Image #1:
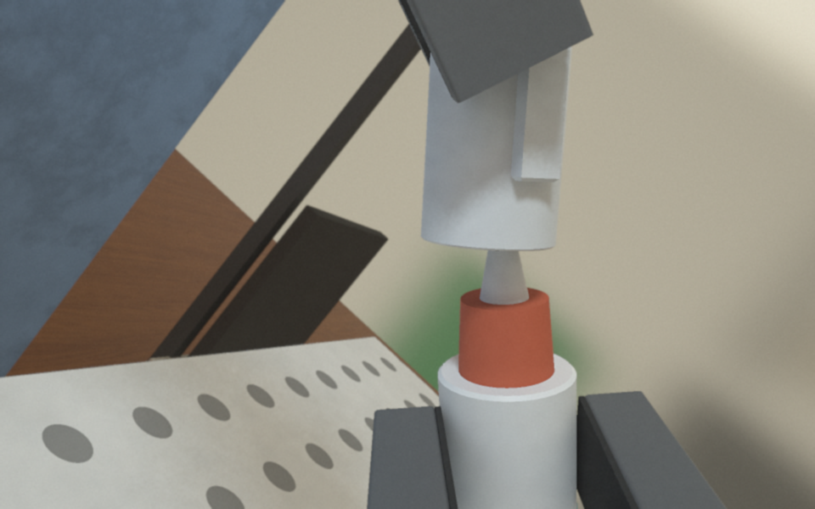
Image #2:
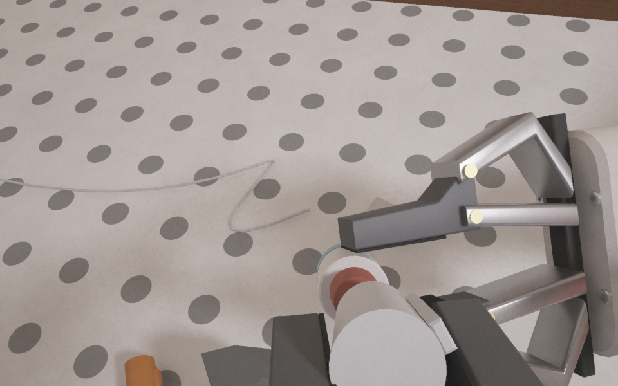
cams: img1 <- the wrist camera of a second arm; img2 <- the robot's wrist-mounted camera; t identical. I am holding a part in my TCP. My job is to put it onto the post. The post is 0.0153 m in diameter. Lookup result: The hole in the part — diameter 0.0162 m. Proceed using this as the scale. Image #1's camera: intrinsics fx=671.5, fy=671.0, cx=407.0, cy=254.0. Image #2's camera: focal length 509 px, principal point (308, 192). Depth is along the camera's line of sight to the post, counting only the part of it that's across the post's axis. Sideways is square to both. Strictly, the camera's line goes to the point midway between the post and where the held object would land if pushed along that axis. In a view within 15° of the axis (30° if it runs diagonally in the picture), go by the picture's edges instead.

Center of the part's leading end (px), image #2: (373, 319)
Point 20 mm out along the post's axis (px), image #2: (369, 330)
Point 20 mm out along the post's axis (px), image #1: (499, 115)
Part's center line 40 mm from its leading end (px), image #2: (384, 356)
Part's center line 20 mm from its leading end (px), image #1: (496, 104)
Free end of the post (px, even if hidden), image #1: (503, 247)
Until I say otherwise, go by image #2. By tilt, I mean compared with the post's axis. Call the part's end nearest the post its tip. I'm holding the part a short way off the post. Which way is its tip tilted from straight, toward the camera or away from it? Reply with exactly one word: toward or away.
away
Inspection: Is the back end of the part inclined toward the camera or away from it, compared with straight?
The back end is inclined 6.8° toward the camera.
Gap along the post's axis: 2 mm
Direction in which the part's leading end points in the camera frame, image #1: [-0.05, 0.99, 0.15]
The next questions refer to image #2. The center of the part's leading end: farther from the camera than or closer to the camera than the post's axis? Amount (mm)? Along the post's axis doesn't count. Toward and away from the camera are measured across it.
Farther, 3 mm
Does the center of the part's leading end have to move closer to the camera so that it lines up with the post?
Yes
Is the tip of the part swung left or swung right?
It's swung right.
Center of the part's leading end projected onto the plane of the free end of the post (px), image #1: (487, 252)
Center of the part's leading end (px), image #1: (487, 241)
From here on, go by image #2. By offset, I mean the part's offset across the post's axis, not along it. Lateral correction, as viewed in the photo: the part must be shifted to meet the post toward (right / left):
Left
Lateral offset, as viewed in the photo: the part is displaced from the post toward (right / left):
Right
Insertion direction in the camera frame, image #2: [0.00, -0.03, 1.00]
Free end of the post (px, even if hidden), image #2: (360, 308)
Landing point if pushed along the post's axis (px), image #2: (372, 317)
